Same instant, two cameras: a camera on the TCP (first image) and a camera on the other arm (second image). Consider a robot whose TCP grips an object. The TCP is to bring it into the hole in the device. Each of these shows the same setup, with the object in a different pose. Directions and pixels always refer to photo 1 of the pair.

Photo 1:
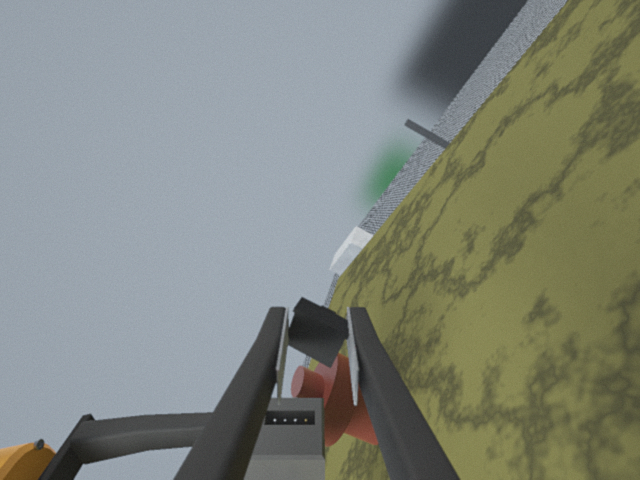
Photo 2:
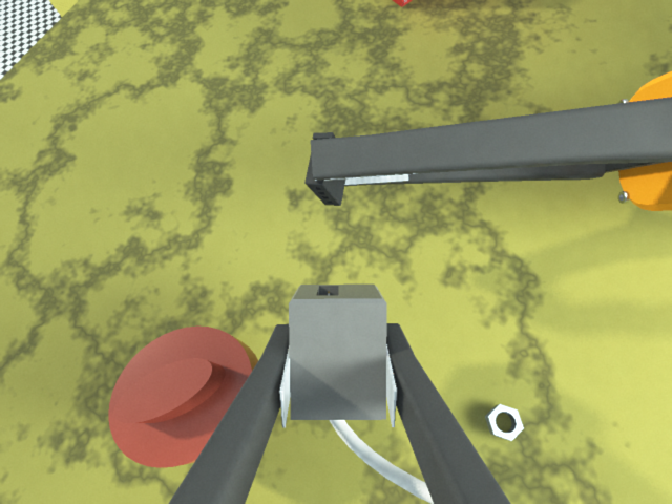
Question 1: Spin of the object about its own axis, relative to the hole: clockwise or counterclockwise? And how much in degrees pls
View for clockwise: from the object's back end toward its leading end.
20° clockwise
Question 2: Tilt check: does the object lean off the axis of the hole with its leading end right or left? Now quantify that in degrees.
16° left
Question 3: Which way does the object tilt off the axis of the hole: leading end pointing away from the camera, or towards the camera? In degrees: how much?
12° away
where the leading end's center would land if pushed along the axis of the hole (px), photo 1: (310, 414)
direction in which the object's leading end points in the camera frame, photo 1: [-0.29, 0.79, 0.53]

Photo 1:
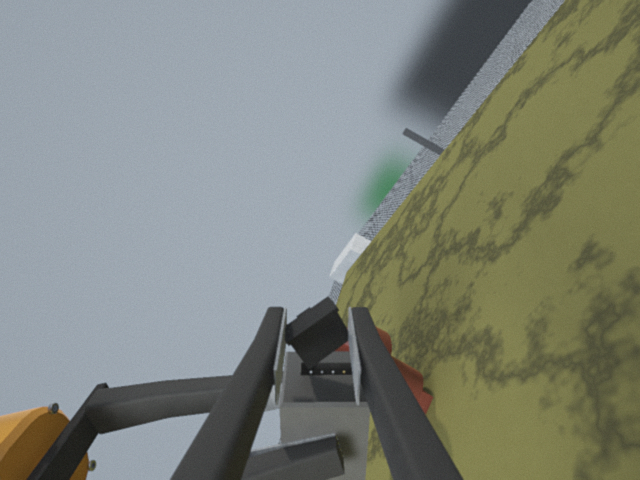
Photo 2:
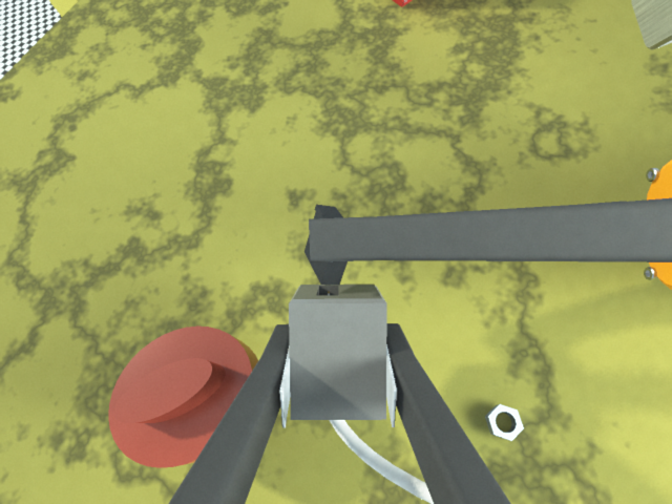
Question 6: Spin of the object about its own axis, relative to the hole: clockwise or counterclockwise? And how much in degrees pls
23° counterclockwise
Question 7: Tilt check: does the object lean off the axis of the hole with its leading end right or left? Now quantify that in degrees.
22° right
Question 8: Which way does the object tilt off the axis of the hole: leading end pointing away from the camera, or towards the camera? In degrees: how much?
19° away
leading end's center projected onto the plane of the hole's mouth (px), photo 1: (327, 364)
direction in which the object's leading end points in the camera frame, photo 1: [0.37, 0.72, 0.59]

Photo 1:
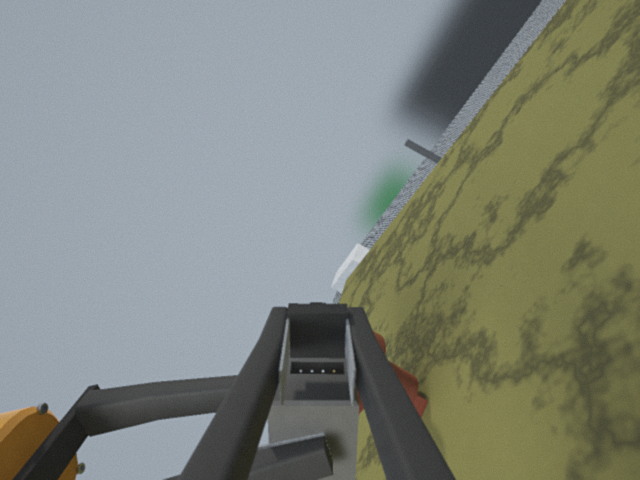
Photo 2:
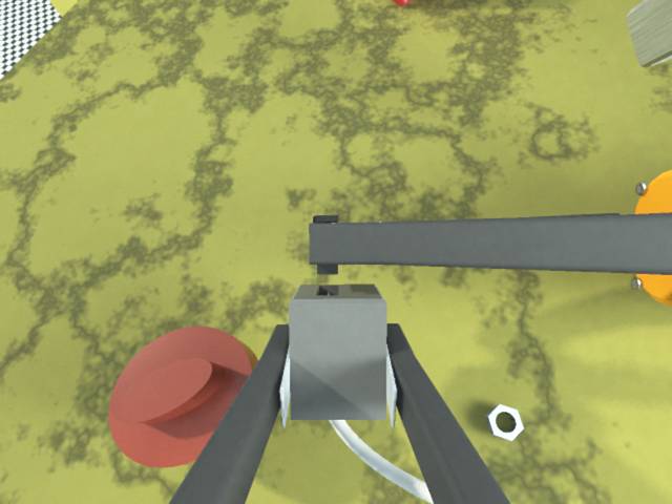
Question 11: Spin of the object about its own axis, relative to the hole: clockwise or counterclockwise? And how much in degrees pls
0°
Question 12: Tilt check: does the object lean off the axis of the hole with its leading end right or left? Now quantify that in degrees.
0°
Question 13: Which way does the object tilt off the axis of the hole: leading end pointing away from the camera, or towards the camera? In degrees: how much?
0°
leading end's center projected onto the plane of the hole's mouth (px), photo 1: (317, 367)
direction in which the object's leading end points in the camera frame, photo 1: [-0.01, 0.94, 0.33]

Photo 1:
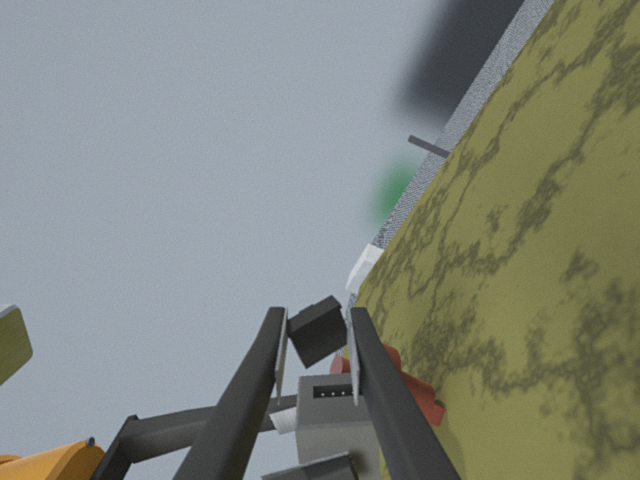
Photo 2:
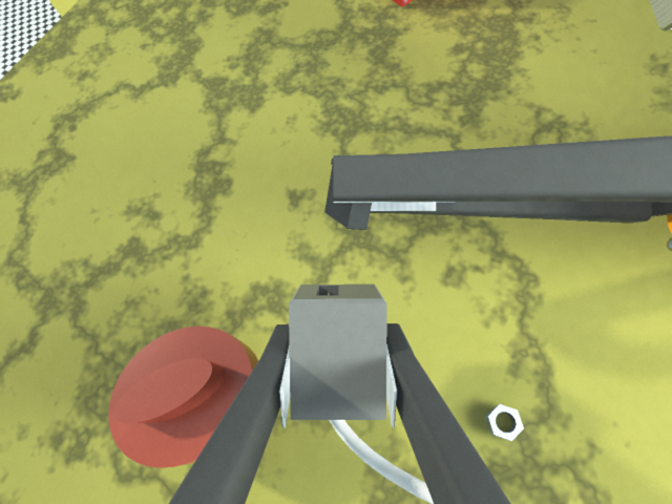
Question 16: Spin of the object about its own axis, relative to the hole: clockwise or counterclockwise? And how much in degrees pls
24° counterclockwise
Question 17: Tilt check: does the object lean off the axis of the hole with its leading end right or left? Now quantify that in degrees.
13° right
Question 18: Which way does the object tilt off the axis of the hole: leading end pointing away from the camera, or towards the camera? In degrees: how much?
10° away
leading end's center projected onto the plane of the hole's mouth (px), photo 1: (330, 401)
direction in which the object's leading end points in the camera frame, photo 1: [0.29, 0.83, 0.48]

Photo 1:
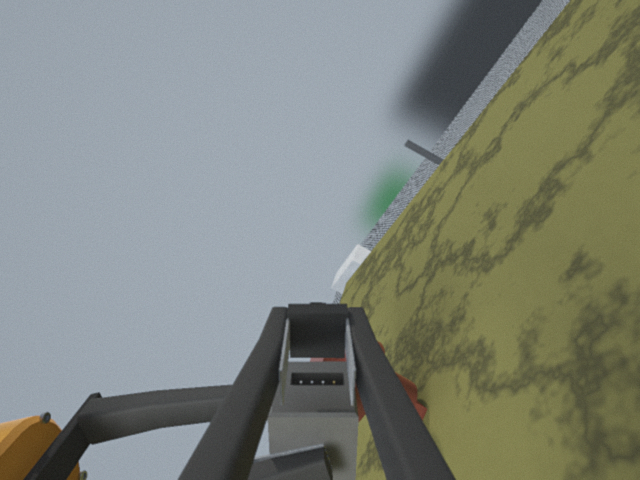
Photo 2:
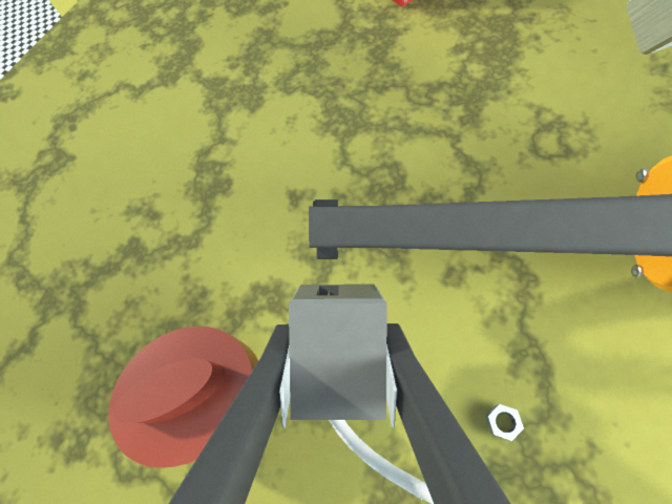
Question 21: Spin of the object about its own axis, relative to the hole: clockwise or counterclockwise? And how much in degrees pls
0°
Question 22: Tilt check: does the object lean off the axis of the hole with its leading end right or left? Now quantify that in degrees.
0°
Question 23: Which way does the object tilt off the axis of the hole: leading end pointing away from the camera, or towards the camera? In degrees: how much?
0°
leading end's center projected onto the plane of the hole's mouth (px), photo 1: (317, 378)
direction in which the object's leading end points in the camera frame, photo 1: [-0.01, 0.94, 0.33]

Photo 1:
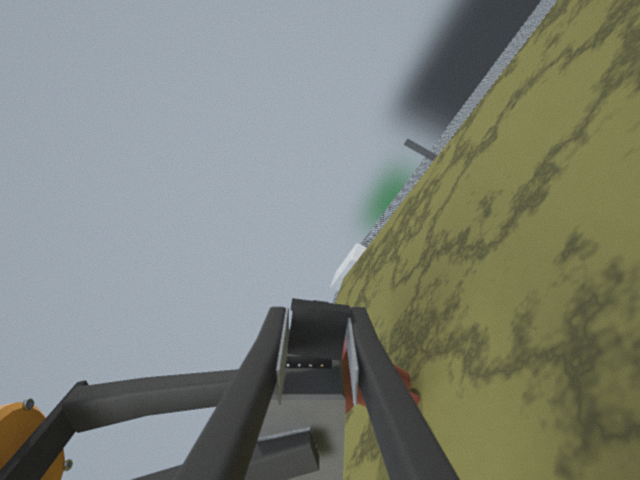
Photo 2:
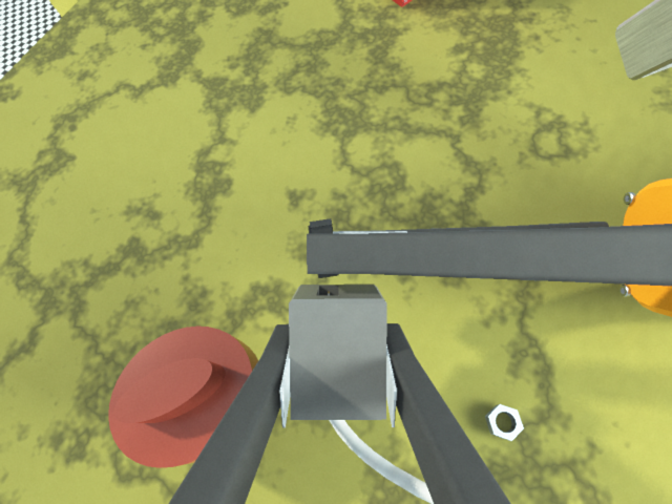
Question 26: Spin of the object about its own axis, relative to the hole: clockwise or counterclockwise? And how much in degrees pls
0°
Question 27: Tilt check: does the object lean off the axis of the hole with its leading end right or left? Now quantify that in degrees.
8° left
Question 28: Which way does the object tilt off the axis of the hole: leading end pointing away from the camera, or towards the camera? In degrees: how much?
8° towards
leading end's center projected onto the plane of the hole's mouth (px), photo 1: (313, 362)
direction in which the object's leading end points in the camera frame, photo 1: [-0.14, 0.97, 0.20]
